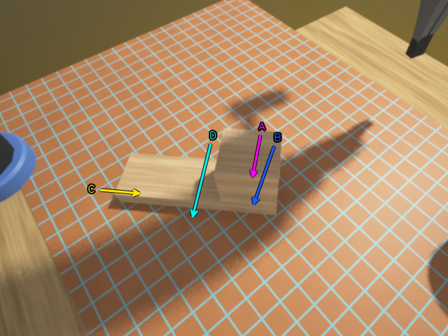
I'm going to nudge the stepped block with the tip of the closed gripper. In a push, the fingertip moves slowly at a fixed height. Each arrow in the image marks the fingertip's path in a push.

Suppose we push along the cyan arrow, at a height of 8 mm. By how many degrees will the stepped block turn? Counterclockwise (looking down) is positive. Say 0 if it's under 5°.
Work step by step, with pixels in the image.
The push goes from (210, 144) to (192, 216).
In the image, it goes mostly down.
The center of mass is at (225, 176). Projected to the push's height, it's at (227, 185).
The push's line passes left of the center of mass.
Pushing down, left of the center of mass, turns it counterclockwise.
Answer: 52
